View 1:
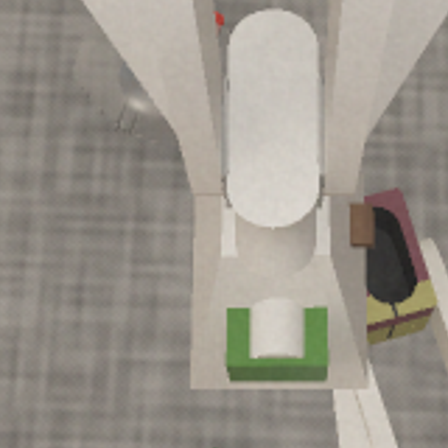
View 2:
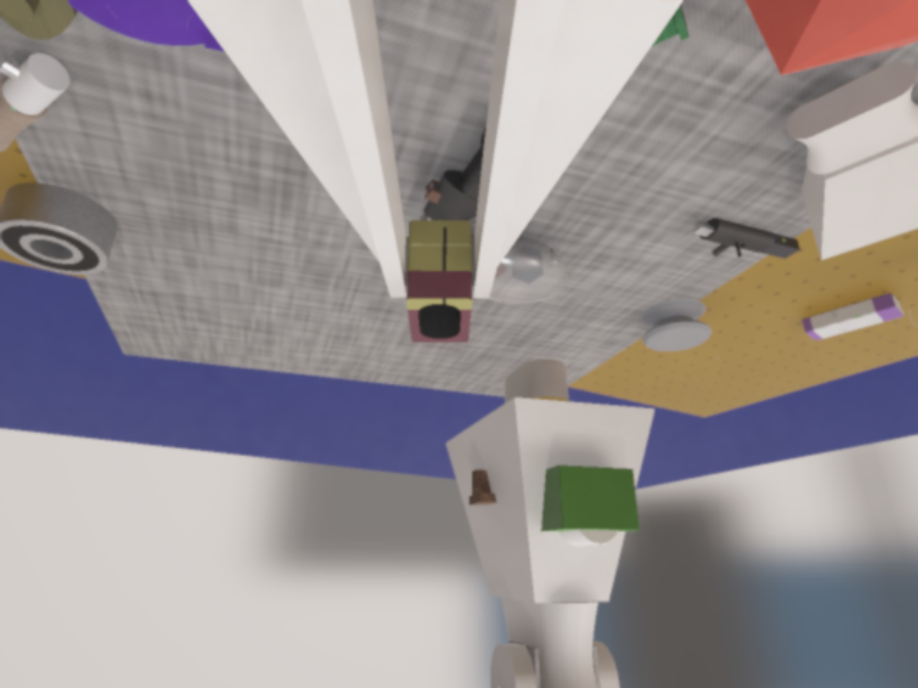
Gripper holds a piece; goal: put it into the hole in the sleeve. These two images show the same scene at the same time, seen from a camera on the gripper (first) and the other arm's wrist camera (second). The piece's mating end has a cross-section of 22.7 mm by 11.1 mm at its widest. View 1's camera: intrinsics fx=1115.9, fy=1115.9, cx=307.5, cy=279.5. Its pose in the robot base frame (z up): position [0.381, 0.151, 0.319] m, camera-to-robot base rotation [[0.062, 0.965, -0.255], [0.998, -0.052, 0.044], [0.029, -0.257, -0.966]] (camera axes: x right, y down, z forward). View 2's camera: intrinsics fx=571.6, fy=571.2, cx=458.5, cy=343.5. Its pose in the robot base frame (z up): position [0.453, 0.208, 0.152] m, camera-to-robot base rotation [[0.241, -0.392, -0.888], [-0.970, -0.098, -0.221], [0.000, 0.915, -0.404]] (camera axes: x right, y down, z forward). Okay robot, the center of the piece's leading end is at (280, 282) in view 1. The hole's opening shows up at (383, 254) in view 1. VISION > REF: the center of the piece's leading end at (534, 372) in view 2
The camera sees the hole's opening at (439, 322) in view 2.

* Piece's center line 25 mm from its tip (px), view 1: (278, 240)
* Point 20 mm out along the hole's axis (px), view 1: (391, 225)
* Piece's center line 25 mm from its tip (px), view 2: (539, 470)
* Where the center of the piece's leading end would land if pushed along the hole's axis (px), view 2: (530, 316)
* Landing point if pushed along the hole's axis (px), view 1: (280, 302)
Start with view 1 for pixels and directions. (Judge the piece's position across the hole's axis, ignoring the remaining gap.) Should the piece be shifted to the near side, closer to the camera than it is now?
No
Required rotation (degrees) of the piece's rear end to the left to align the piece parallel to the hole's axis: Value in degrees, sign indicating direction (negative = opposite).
-0.8
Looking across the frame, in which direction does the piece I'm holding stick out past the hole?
To the left.
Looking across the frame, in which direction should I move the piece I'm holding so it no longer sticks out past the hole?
To the right.
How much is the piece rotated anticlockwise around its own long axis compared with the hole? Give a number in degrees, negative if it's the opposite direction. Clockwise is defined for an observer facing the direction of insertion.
-15.7
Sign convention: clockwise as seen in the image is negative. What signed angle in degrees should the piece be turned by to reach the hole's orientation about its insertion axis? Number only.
15.7
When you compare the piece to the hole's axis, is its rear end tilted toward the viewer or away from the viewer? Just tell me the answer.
Away
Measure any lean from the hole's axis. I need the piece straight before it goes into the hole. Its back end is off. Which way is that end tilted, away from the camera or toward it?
Away from the camera.
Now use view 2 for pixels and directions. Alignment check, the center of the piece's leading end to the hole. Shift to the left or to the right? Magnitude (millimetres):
24.8 mm left
